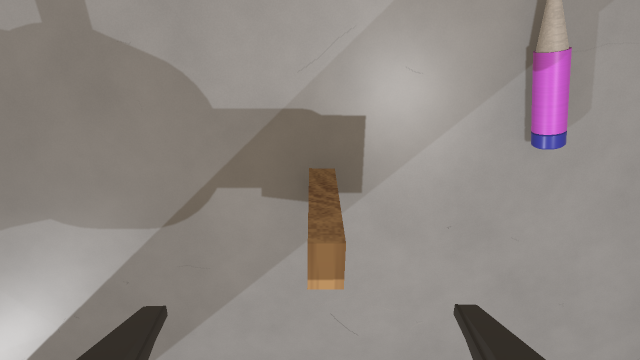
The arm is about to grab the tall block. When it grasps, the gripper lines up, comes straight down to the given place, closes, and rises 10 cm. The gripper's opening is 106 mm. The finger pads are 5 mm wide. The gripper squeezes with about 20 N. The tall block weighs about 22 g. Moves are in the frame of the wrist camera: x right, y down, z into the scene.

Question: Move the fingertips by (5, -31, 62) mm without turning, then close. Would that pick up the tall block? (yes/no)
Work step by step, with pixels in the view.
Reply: Open fingertips: (221, 211) and (423, 211)
Their height above the table: 54 mm
Way in: clear.
The fingers overlap it by 39 mm from their tips.
Width at the pads: 15 mm
Once gripped, the pads press on it head-on.
Weight: about 22 g
Center of mass: (323, 218), 8 mm horizontally from the middle of where it's gripped
The pads can hold that.
Answer: yes
